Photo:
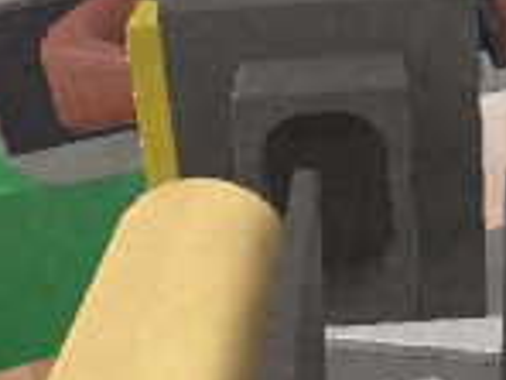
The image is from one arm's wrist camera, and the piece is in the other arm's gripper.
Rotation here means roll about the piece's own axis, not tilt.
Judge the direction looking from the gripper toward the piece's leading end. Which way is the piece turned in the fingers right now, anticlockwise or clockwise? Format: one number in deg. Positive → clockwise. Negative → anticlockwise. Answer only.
-9
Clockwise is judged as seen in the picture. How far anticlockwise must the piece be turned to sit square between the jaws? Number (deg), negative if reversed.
+9
